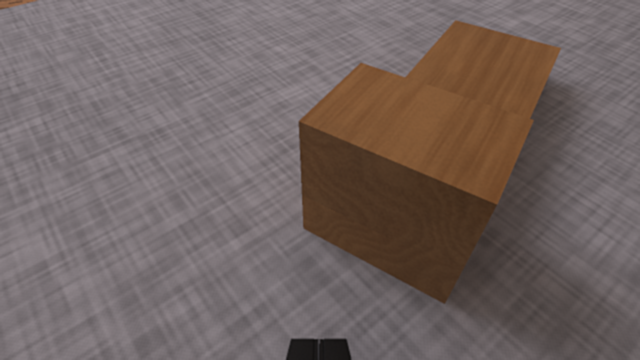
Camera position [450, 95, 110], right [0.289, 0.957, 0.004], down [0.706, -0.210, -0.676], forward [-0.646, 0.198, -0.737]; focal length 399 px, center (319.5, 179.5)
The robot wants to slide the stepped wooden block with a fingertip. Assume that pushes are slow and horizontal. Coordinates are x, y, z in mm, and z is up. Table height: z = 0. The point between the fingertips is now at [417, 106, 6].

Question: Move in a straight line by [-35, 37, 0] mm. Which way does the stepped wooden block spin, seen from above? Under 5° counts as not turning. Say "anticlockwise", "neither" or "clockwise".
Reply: neither
